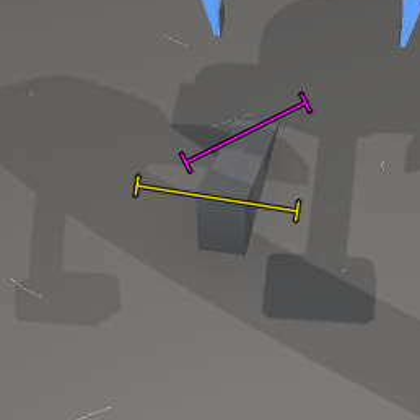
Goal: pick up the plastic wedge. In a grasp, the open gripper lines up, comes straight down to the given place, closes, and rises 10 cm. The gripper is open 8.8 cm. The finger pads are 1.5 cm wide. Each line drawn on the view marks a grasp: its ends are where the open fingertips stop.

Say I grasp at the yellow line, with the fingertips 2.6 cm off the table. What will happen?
It's held firmly, and lifts cleanly.
